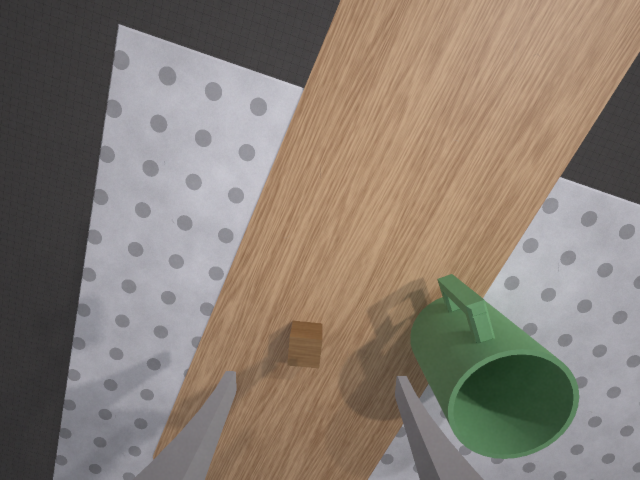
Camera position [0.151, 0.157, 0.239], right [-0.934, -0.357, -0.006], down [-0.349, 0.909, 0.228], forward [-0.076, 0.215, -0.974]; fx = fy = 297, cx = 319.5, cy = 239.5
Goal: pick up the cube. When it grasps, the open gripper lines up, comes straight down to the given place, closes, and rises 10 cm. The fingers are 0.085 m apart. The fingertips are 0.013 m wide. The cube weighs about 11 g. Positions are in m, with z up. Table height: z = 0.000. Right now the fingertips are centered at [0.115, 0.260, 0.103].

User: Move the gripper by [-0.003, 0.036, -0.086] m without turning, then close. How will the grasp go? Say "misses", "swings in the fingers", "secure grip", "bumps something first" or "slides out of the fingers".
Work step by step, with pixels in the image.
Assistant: Open fingertips: [255, 346] and [356, 348]
Their height above the table: 0.017 m
Way in: clear.
The fingers overlap it by 0.009 m from their tips.
Width at the pads: 0.026 m
Once gripped, the pads press on it head-on.
Weight: about 11 g
Center of mass: [305, 343], 0.001 m horizontally from the middle of where it's gripped
The pads can hold that.
Answer: secure grip
